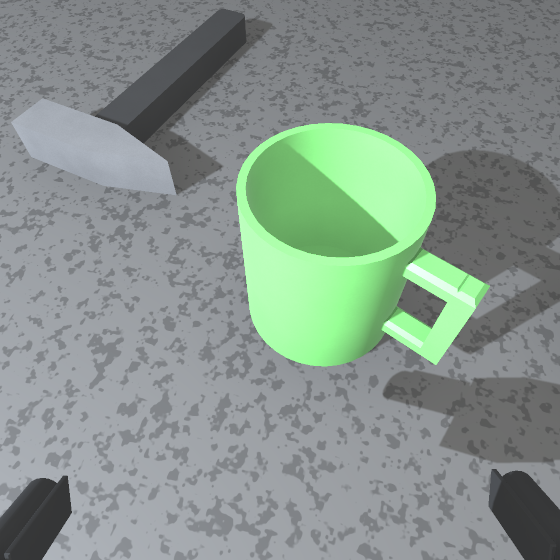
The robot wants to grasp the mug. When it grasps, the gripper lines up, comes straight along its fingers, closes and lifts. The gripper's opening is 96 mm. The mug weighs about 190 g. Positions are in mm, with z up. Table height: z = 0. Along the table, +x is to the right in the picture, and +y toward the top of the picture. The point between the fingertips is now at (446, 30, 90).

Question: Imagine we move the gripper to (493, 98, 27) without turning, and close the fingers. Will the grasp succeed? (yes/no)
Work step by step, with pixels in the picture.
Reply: Open fingertips: (278, 346) and (502, 342)
Their height above the table: 27 mm
Way in: clear.
The fingers overlap it by 12 mm from their tips.
They meet a corner or a slope.
That's too steep for friction to hold.
Answer: no
